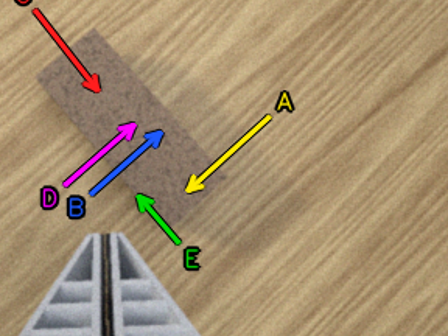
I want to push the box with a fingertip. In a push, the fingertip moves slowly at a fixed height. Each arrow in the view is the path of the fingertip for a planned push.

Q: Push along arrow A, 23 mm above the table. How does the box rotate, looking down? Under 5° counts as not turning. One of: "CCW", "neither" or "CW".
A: CW
